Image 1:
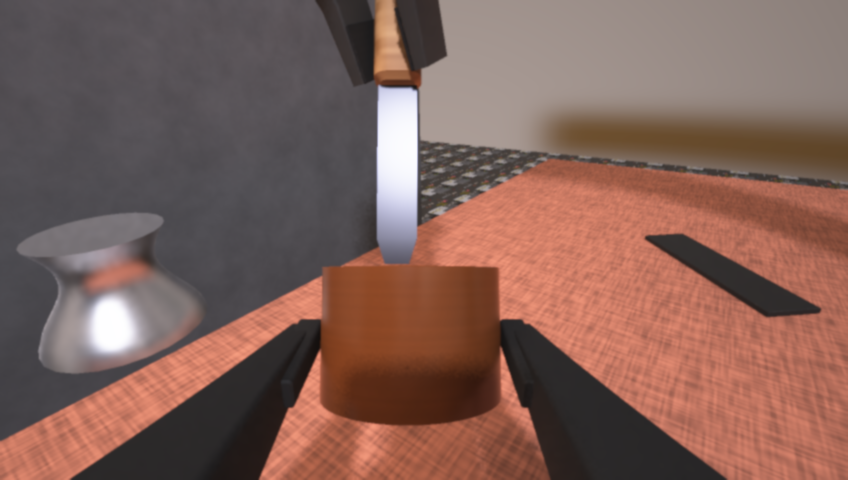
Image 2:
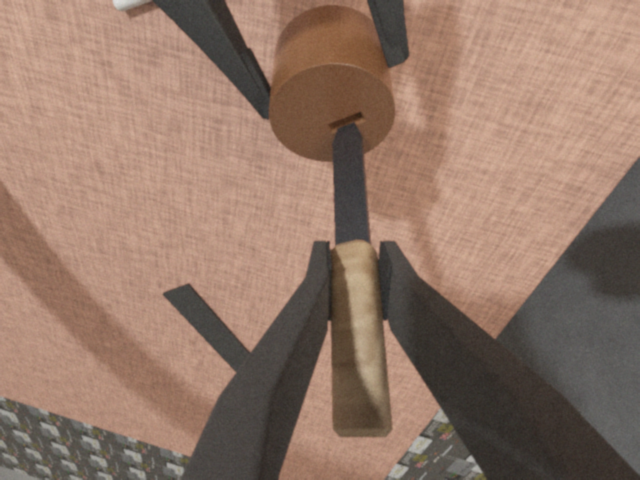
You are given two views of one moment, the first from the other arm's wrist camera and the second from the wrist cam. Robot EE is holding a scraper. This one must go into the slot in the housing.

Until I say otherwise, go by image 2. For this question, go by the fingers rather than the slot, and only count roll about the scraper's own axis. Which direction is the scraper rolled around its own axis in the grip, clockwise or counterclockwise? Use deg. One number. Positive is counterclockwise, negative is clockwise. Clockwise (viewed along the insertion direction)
27
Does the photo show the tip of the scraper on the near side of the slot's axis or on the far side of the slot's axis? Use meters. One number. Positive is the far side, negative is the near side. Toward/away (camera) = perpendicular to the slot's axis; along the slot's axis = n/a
0.000
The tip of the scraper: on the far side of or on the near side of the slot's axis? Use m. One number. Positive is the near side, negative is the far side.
0.000
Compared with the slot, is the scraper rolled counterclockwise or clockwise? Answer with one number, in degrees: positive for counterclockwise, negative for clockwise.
0
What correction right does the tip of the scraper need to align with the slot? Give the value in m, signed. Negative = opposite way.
0.000
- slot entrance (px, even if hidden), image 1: [396, 268]
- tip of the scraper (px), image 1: [396, 263]
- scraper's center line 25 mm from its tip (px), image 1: [397, 185]
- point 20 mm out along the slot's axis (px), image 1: [397, 205]
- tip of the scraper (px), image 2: [346, 126]
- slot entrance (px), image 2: [345, 122]
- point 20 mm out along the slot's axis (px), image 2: [347, 159]
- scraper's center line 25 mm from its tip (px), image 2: [349, 172]
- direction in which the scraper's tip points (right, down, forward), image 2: [0.00, -0.88, 0.48]
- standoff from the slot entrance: 0.001 m
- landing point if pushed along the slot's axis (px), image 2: [346, 123]
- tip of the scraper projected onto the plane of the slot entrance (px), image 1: [396, 268]
